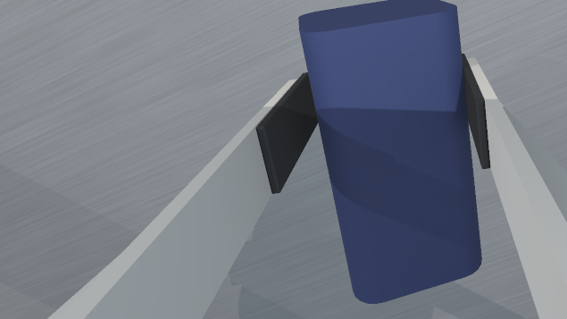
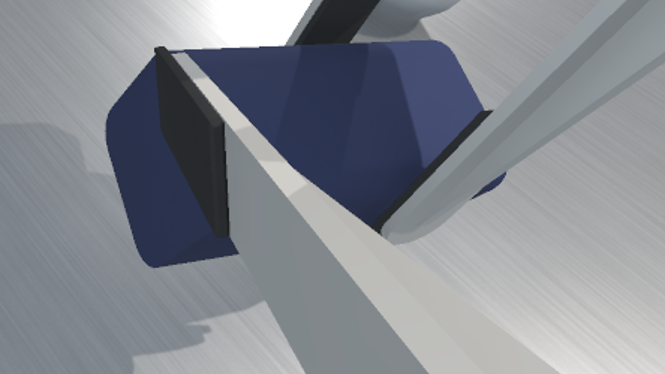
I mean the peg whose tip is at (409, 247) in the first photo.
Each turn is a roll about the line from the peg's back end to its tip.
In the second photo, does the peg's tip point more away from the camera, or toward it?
Toward
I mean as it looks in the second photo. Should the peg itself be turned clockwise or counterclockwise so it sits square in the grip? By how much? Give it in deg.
15° counterclockwise
